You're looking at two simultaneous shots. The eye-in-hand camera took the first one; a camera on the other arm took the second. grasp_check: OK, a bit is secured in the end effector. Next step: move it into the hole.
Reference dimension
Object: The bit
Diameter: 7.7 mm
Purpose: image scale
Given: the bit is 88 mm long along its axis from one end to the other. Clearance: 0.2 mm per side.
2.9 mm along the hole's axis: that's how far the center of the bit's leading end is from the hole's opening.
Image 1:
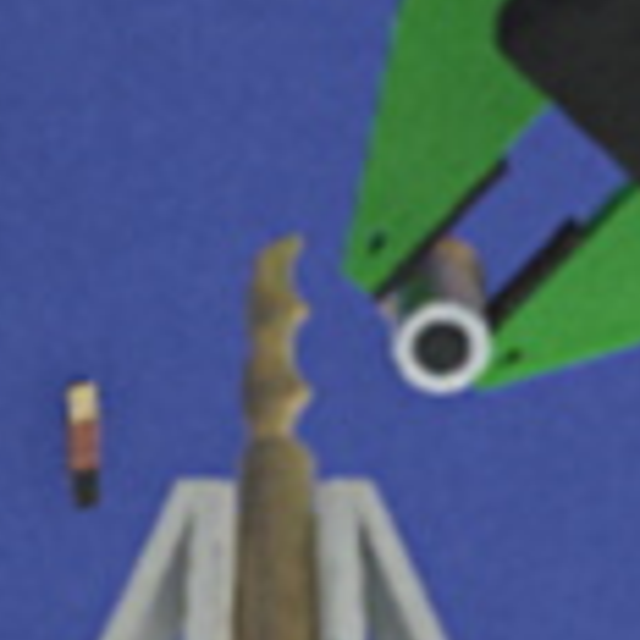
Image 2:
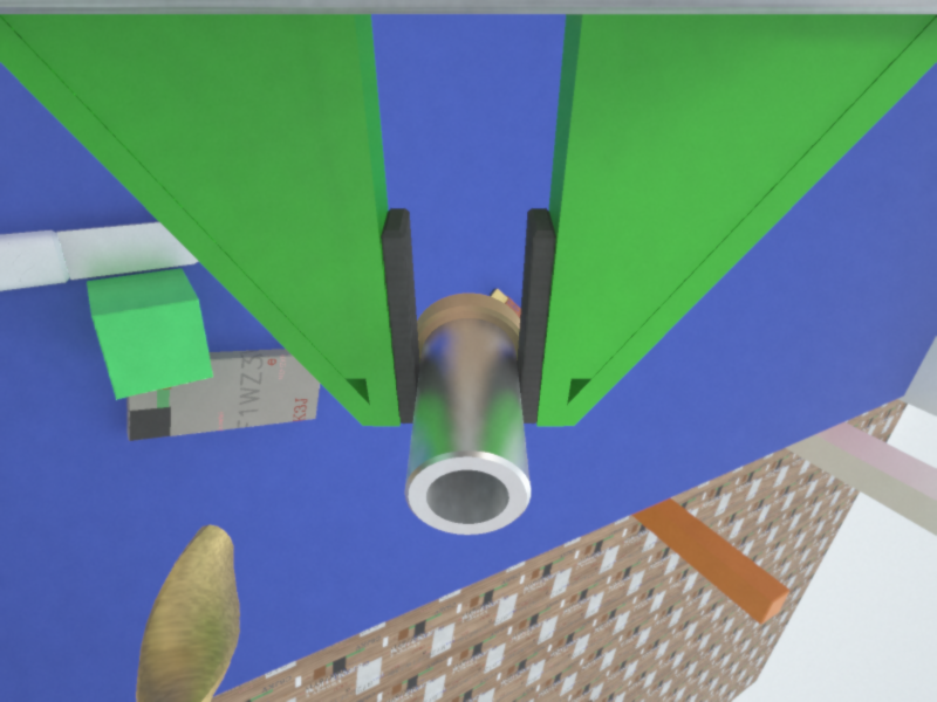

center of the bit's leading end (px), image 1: [277, 255]
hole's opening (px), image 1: [441, 348]
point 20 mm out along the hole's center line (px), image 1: [451, 407]
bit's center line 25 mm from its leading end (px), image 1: [276, 351]
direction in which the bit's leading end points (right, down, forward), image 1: [-0.08, -0.56, 0.83]
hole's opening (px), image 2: [467, 498]
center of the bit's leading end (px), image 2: [214, 546]
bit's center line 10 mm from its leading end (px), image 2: [187, 653]
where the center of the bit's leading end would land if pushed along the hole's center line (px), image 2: [225, 521]
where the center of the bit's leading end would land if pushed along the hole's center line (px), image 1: [277, 248]

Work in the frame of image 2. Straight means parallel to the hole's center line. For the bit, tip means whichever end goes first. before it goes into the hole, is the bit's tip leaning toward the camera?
yes

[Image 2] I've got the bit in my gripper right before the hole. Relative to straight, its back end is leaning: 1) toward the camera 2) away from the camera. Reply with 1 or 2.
2

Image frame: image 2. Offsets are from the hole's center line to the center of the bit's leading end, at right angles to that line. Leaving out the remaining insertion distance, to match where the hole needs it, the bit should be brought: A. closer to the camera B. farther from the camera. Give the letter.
A

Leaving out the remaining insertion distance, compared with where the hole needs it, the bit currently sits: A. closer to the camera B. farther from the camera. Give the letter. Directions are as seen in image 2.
B

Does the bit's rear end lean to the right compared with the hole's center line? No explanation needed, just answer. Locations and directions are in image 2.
yes

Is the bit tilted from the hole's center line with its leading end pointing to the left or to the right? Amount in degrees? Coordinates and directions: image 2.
left, 7°

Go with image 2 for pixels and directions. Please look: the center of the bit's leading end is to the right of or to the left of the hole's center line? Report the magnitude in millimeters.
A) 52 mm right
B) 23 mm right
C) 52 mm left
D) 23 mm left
D
